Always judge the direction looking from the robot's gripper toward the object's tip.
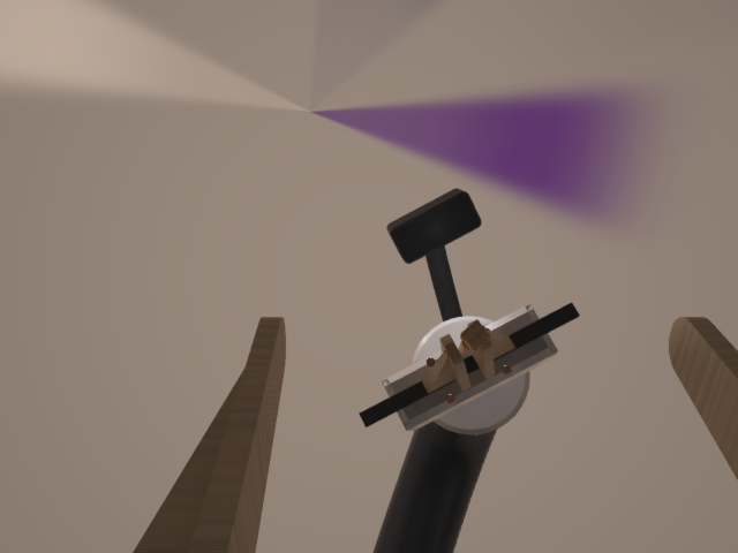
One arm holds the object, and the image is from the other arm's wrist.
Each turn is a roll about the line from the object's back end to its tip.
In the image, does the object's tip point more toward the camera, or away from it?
toward

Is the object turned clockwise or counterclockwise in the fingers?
clockwise
